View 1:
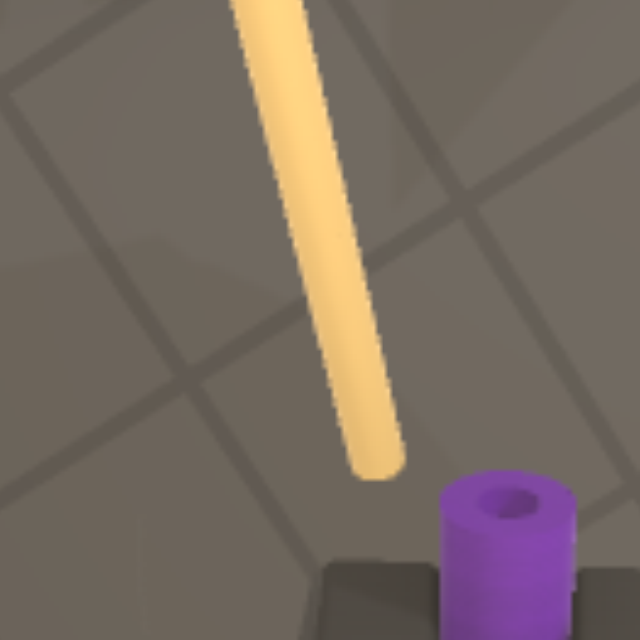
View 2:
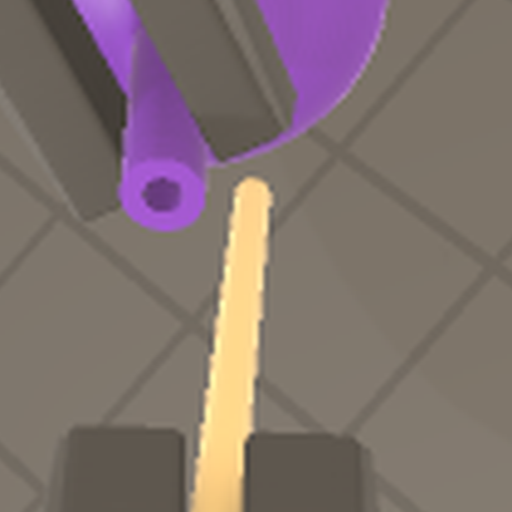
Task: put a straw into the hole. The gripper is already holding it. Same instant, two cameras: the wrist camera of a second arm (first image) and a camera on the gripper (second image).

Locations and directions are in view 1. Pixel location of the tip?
(378, 461)

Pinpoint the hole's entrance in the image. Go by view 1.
(508, 502)

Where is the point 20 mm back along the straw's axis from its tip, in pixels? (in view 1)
(327, 250)

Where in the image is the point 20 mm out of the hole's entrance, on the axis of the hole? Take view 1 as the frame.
(514, 242)

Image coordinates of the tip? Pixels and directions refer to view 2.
(252, 195)

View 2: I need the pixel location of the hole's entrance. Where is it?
(162, 195)

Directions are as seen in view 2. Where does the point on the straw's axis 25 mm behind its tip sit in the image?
(245, 263)

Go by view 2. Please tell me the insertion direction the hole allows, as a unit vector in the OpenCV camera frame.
[-0.03, -0.75, 0.66]

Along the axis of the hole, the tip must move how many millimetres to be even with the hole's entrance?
0.8 mm

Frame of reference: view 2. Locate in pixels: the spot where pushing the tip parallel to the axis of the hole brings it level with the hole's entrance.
(253, 191)

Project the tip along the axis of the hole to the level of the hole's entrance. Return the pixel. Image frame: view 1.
(378, 471)

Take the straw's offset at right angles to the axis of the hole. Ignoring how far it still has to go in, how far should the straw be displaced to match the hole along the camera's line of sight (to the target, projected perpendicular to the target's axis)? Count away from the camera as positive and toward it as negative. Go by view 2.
+1.3 mm

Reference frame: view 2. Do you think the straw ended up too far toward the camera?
Yes

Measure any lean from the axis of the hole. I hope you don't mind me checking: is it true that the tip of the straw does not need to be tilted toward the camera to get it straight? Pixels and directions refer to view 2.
No

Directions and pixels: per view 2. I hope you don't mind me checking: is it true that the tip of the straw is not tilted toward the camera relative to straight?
Yes

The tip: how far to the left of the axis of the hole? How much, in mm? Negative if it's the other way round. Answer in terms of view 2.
-10.6
